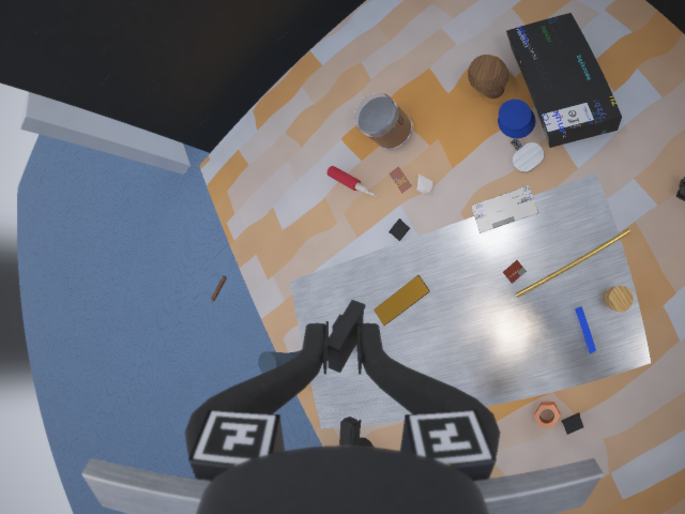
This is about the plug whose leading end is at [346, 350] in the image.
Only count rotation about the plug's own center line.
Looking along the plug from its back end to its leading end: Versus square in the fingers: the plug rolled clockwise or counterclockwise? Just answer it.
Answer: clockwise
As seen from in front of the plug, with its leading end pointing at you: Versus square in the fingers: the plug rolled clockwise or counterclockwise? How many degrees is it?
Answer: 25.6° counterclockwise
